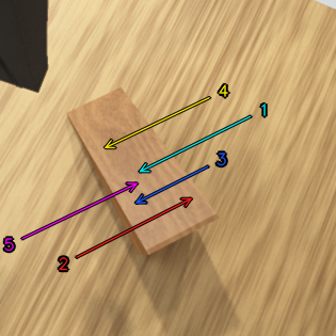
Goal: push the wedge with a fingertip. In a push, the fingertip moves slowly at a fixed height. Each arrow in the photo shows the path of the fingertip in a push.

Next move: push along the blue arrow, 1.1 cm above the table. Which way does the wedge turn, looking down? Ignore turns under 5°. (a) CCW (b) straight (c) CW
c

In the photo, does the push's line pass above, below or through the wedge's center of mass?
Below it

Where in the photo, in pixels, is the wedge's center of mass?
[142, 183]

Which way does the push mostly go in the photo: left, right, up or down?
left
